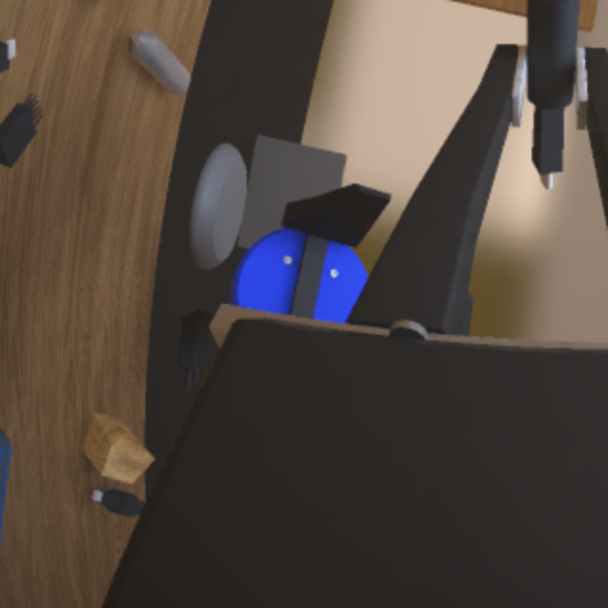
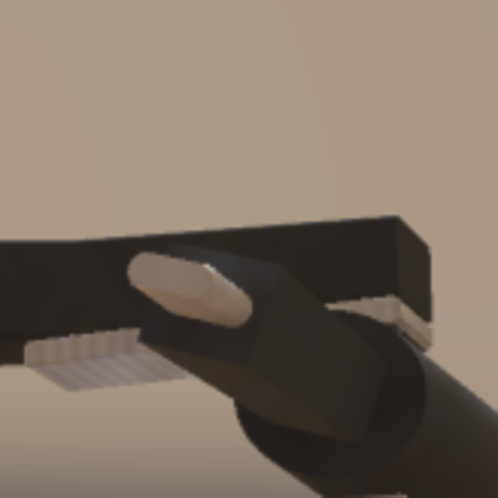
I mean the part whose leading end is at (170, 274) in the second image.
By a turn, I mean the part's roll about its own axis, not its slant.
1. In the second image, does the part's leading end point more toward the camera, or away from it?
Toward
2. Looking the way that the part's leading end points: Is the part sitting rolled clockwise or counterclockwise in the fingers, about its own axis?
Counterclockwise
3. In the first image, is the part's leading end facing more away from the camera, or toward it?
Away
